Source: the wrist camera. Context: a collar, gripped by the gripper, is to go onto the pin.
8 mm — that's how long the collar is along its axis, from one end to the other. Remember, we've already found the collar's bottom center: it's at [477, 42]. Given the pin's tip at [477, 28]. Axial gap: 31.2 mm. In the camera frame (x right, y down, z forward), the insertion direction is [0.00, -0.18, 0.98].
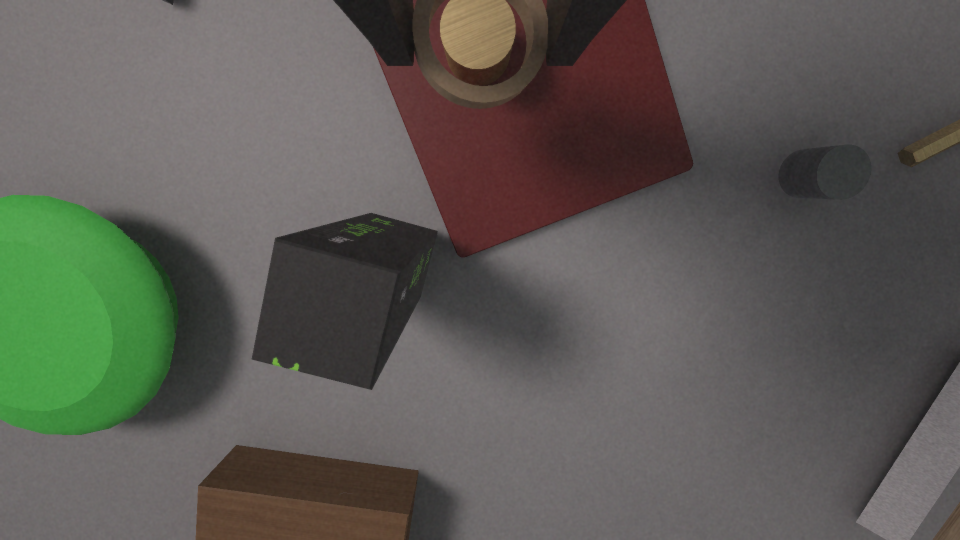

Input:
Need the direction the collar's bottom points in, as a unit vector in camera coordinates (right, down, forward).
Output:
[-0.13, -0.14, 0.98]
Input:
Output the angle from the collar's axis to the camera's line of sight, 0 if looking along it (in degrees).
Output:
20°
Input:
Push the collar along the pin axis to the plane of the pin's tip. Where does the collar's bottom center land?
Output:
[478, 70]
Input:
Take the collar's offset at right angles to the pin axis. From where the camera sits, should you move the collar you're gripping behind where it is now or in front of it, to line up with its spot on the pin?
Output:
Behind
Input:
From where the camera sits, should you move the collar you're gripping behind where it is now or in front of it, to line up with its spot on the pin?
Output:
Behind
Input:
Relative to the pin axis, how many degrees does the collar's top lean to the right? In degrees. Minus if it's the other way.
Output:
7
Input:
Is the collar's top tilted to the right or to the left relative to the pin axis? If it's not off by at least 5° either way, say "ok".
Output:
Right
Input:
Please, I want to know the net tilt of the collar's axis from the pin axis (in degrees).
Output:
8°
